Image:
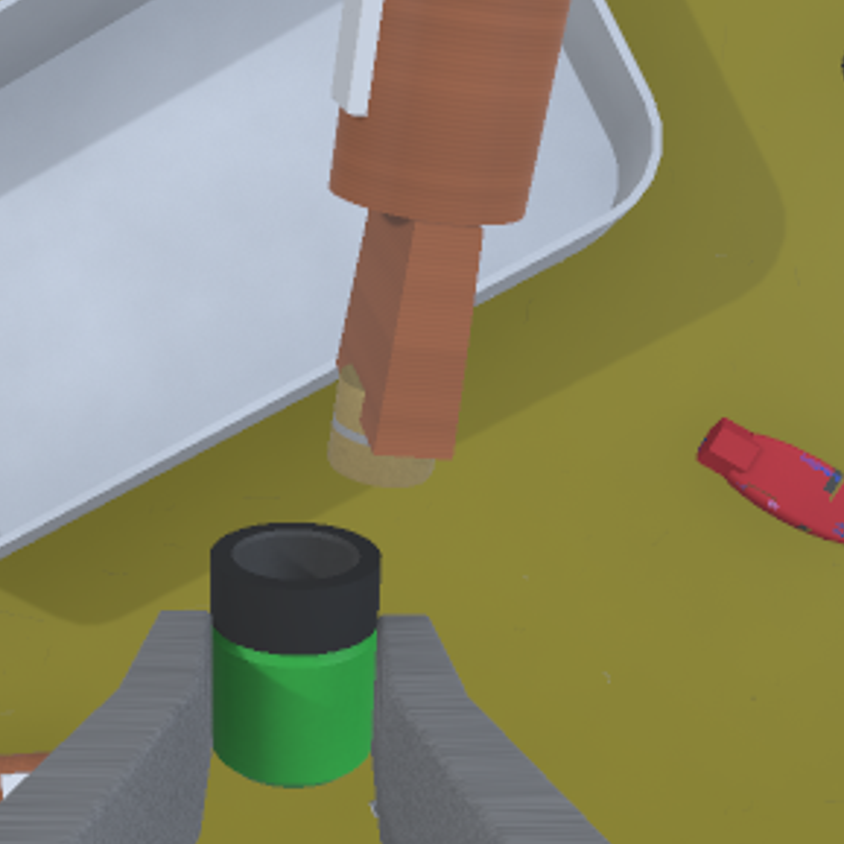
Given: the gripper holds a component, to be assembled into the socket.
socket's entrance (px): (295, 553)
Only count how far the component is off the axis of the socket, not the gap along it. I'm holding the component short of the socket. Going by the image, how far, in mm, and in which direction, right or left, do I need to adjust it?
8 mm, left
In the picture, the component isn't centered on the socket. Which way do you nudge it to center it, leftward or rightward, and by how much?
Leftward, 8 mm
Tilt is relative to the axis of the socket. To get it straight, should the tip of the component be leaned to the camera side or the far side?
Lean it 4.6° to the camera side.
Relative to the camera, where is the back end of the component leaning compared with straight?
Toward the camera
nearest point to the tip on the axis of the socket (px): (297, 470)
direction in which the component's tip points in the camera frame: [-0.12, 0.87, 0.48]
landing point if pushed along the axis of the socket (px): (375, 548)
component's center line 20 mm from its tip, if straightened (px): (389, 268)
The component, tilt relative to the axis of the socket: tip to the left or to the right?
left
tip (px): (379, 465)
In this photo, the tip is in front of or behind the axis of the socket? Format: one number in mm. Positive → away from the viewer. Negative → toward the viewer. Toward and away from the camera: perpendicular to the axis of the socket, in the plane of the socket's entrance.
2
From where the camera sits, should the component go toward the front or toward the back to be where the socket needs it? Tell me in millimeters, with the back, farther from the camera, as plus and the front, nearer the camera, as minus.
-2 mm
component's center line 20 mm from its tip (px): (413, 273)
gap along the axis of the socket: 9 mm
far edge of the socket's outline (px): (298, 531)
